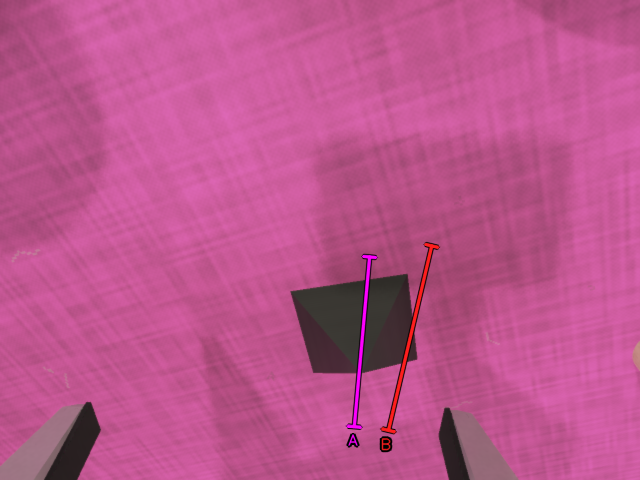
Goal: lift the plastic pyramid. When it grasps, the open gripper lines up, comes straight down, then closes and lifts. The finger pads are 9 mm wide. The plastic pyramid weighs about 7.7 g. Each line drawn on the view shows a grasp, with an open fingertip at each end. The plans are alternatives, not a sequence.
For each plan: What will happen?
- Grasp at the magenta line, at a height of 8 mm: It slips out of the fingers as they lift.
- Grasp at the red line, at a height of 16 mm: The fingers miss it, and close on air.
